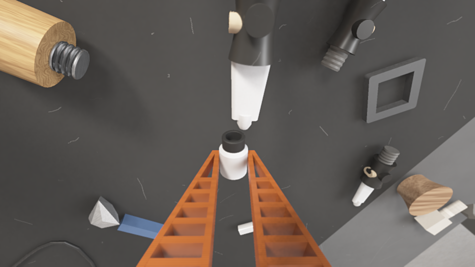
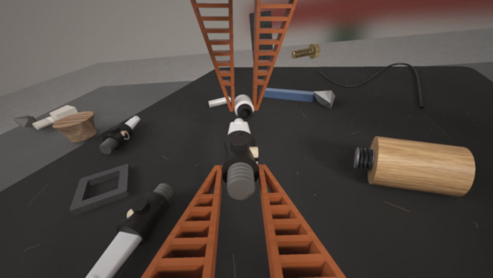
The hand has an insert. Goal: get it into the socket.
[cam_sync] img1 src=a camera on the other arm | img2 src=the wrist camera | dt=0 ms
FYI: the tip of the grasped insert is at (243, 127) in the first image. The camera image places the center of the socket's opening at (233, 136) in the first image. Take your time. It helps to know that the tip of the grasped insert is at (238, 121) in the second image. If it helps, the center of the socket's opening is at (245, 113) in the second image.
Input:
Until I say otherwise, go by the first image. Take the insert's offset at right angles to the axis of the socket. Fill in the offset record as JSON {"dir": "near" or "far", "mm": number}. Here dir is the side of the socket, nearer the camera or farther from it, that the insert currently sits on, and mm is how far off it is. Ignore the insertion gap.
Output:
{"dir": "far", "mm": 5}

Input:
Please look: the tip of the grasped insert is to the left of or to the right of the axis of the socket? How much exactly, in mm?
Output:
right, 5 mm

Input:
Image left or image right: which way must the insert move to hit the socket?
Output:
Image left
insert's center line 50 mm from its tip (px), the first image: (257, 7)
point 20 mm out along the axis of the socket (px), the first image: (233, 97)
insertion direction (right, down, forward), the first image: [-0.01, 0.82, 0.57]
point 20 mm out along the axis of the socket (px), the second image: (248, 126)
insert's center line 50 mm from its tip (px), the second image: (240, 161)
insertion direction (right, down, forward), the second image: [-0.10, -0.49, 0.86]
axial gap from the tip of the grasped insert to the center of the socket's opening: 2 mm
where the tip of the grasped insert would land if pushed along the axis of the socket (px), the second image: (238, 120)
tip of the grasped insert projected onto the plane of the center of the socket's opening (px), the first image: (243, 130)
